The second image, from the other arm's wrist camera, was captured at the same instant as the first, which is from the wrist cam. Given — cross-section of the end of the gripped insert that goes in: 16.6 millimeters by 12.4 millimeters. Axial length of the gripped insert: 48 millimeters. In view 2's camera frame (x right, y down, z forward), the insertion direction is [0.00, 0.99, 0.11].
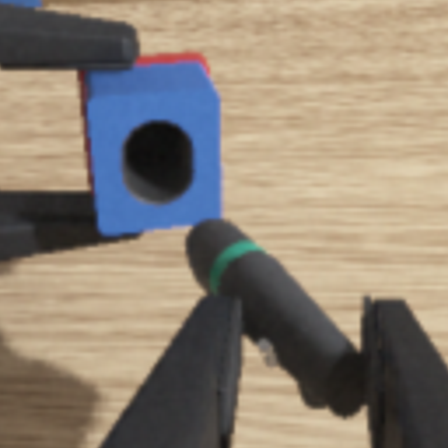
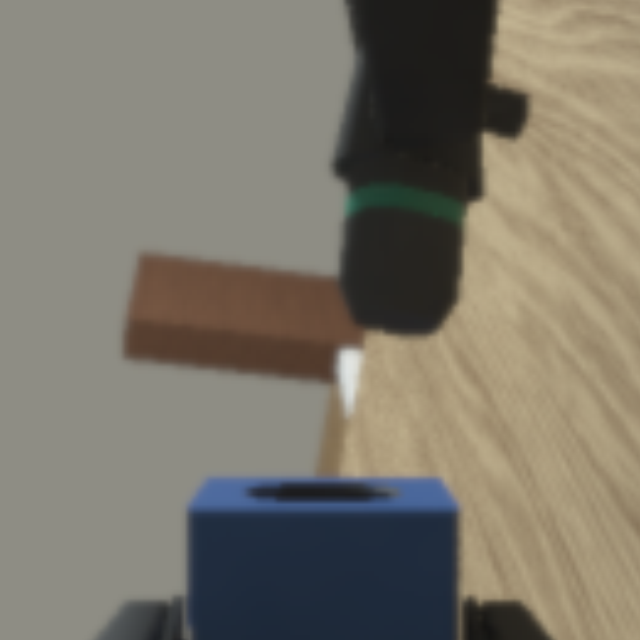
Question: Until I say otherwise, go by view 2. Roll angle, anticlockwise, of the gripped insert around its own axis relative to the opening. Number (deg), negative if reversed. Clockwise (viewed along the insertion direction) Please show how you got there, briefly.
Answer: Across its leading end, its midline runs from (353, 315) to (437, 332)
Matched to the opening, that would run from (351, 319) to (440, 328)
So it's rolled about 17° anticlockwise
Answer: 17

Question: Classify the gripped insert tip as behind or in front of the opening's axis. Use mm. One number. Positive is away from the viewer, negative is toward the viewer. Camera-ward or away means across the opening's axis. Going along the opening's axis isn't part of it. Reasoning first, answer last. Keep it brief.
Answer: View 2: leading end at (395, 323), opening at (323, 491)
View 1: leading end at (205, 243), opening at (158, 163)
Let g be the gap along the axis, d the offset away from view 2's camera, and s the offset to the right in view 2
s ≈ 9.3 mm
In view 2 it looks 22.1 mm out along the axis: 0.99 g + 0.15 d = 22.1
In view 1 it looks 4.8 mm across the axis (right is positive): 0.97 d - 0.23 s = 4.8
Solving: g = 21.2 mm, d = 7.2 mm
Answer: 7.2

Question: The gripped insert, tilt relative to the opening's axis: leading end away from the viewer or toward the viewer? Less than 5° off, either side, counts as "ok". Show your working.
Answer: If it were straight, the gripped insert would be seen about 89° from end-on
It's seen about 110° from end-on
Its rear end leans 110 - 89 = 21° away from the viewer, so its leading end points toward the viewer
Answer: Toward

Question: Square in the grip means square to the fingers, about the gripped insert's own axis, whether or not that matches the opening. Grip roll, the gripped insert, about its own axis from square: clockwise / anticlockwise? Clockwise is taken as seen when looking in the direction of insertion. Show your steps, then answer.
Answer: Across its leading end, its midline runs from (353, 315) to (437, 332)
Square in the fingers, that would run from (351, 318) to (440, 329)
So it's rolled about 14° anticlockwise
Answer: Anticlockwise

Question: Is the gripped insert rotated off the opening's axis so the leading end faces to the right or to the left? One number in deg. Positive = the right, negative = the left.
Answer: -5
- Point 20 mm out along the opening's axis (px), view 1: (169, 201)
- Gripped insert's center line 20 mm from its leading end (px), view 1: (258, 296)
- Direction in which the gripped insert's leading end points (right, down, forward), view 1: [-0.55, -0.44, 0.71]
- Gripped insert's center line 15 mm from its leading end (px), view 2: (405, 218)
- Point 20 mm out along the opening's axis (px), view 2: (323, 335)
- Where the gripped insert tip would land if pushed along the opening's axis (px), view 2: (394, 483)
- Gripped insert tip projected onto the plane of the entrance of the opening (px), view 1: (190, 200)

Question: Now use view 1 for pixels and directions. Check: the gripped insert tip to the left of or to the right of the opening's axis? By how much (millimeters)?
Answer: 4.5 mm right

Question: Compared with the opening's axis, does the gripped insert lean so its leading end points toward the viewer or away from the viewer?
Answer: Toward

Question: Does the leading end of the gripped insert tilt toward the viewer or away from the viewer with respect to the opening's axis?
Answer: Toward

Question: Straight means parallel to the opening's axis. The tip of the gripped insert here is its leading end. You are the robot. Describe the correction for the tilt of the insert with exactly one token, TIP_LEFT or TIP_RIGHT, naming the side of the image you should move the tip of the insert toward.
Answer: TIP_RIGHT

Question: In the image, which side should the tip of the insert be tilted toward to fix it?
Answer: Right
